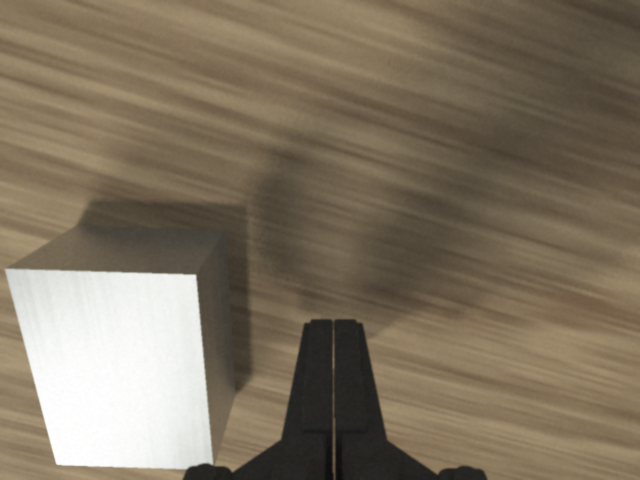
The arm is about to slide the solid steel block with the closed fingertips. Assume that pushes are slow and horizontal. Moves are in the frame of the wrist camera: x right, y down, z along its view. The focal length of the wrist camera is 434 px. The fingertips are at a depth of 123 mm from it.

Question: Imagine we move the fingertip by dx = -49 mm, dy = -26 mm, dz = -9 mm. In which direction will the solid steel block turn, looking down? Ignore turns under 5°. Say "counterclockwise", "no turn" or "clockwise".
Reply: counterclockwise

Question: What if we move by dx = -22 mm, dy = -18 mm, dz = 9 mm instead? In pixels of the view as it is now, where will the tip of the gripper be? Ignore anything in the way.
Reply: (260, 287)

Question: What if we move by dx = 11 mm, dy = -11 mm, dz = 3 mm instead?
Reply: (370, 313)

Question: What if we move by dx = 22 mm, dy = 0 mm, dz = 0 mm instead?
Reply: (409, 355)

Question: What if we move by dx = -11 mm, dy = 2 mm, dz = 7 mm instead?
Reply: (297, 356)

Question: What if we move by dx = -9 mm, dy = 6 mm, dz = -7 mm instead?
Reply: (300, 384)

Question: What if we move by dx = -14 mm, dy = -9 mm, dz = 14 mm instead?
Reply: (288, 315)
